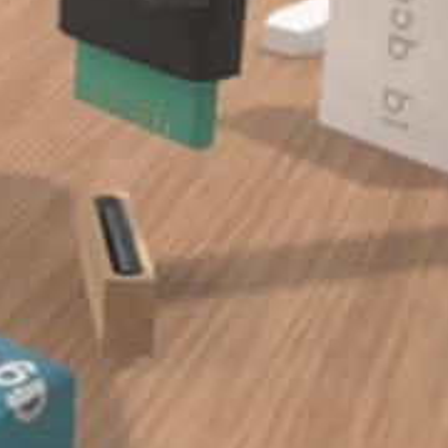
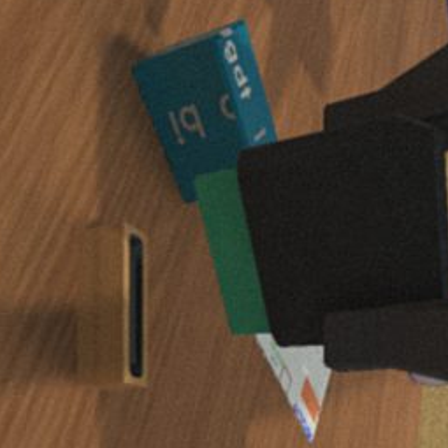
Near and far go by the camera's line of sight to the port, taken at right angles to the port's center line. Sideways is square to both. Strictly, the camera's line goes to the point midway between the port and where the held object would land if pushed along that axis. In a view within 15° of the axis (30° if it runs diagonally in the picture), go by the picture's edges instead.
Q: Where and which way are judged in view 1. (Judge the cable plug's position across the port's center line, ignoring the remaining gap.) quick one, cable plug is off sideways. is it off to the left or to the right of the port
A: to the right
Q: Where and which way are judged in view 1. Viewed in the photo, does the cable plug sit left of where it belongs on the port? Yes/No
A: No
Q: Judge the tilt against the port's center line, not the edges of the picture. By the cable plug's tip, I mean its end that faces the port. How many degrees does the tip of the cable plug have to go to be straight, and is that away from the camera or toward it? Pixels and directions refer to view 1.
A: 3°, away from the camera
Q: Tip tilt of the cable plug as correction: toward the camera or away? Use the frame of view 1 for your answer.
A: As correction, the tip should be tilted 3° away from the camera.
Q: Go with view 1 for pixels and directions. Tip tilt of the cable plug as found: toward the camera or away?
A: As found, the tip is tilted 3° toward the camera.
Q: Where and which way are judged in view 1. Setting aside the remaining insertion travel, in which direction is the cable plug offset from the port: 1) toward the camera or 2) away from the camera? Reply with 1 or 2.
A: 1
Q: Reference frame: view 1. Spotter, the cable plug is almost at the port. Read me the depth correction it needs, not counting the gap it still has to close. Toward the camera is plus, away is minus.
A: -6 mm
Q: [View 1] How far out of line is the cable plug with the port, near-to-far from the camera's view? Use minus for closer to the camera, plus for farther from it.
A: -6 mm
